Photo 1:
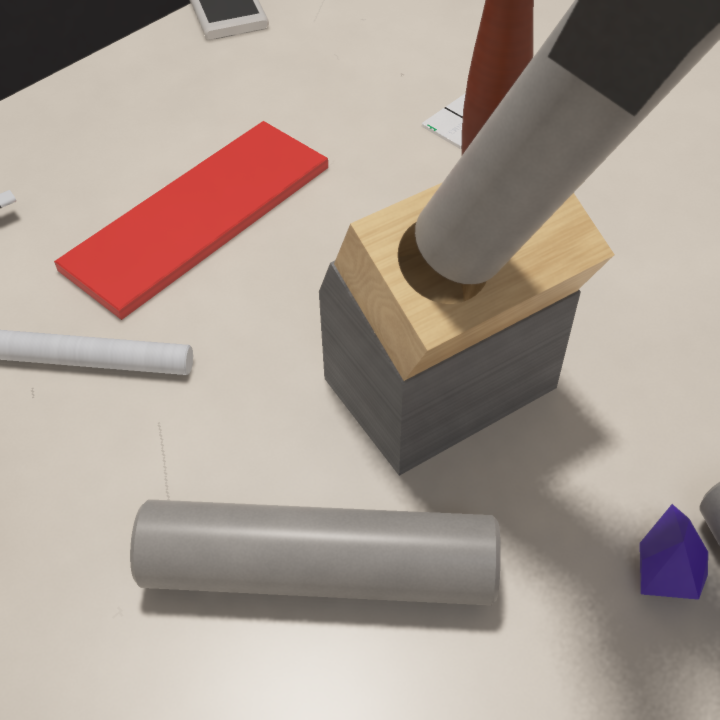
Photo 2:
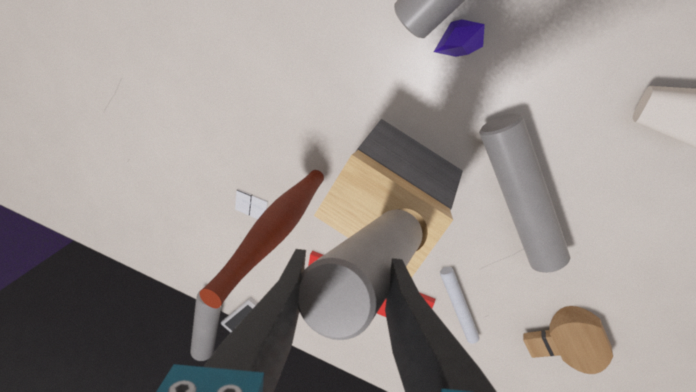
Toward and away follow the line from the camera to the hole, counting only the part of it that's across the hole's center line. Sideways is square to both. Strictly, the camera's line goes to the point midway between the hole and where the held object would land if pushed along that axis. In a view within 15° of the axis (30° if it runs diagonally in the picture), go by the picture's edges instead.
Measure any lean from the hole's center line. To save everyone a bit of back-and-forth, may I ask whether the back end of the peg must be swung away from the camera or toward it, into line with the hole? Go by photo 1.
Toward
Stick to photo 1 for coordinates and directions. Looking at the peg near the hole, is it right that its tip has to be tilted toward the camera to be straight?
No
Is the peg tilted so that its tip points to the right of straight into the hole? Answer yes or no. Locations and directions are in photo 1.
no
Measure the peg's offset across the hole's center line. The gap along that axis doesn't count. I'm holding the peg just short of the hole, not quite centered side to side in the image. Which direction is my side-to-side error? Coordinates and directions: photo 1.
Rightward.
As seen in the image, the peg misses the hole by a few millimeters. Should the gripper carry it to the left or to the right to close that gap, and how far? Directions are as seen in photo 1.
To the left, 0.8 mm
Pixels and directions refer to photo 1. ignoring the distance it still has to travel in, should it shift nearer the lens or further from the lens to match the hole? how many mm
nearer the lens, 2.9 mm
